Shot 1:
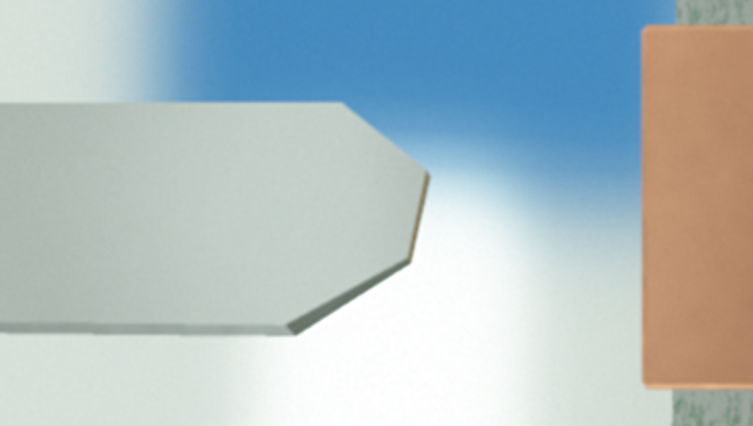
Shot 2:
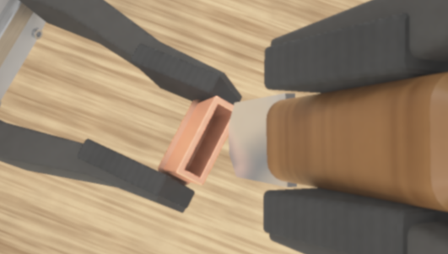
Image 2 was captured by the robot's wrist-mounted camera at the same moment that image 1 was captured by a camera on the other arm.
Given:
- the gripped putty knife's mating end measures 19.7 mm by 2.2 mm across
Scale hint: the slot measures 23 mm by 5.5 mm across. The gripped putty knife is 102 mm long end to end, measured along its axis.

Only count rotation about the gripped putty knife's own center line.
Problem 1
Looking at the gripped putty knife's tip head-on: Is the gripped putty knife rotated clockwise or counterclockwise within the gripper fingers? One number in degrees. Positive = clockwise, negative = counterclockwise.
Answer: 2
